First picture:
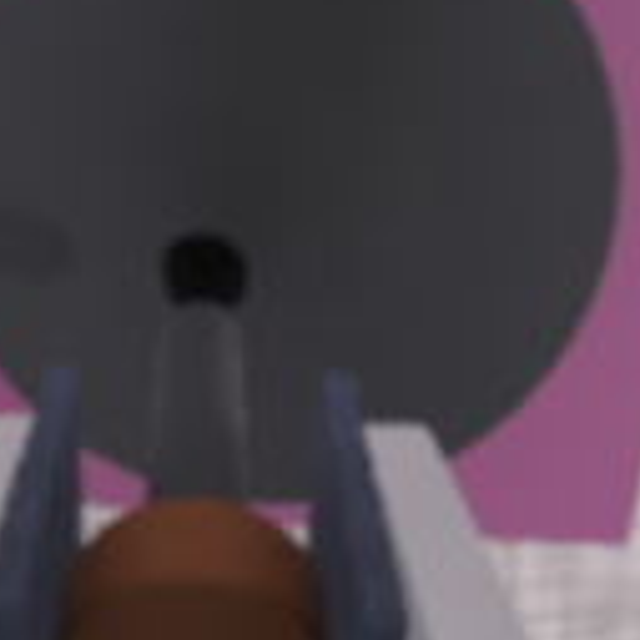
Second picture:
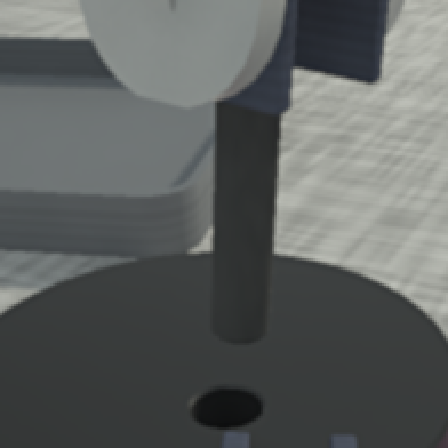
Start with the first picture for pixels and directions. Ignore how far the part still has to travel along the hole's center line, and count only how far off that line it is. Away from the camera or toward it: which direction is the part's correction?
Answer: Toward the camera.
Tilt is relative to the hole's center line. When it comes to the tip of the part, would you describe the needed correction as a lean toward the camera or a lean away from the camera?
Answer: Away
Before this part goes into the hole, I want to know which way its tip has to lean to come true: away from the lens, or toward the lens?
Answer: Away from the lens
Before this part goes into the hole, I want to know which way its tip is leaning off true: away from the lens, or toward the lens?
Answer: Toward the lens
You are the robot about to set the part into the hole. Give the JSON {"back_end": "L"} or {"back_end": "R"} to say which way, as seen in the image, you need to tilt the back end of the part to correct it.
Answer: {"back_end": "L"}
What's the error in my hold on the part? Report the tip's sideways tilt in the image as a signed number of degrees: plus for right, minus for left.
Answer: -5°
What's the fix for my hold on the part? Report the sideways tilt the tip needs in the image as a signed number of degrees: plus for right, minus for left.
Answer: 5°
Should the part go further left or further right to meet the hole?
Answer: left
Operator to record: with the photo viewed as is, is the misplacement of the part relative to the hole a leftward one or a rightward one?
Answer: Rightward
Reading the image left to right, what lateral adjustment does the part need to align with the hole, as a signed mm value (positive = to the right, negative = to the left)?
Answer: -1.3 mm
